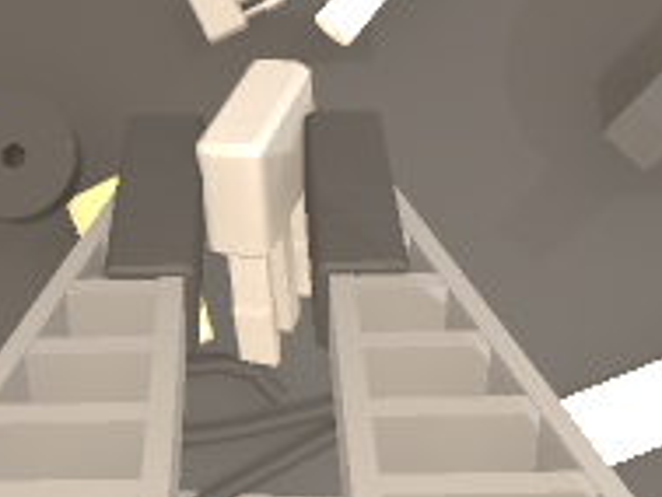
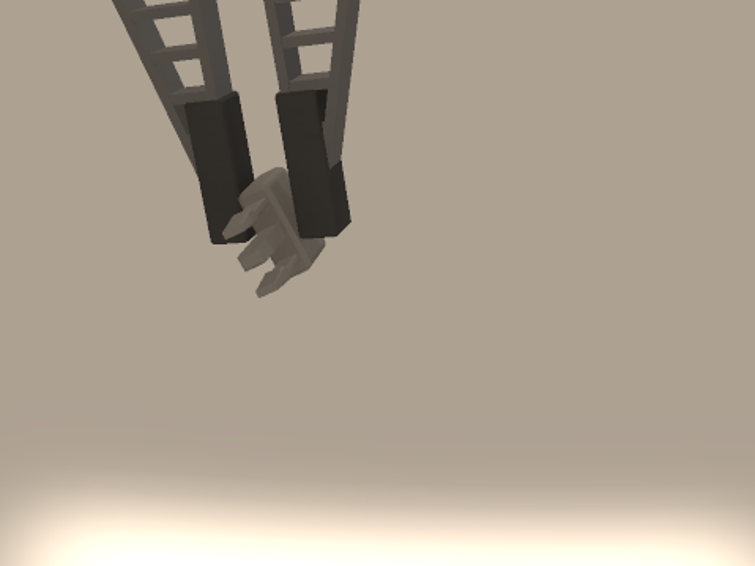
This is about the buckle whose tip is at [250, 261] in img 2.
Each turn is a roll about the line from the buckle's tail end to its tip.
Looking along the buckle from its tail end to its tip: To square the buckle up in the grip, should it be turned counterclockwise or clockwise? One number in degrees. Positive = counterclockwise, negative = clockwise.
19
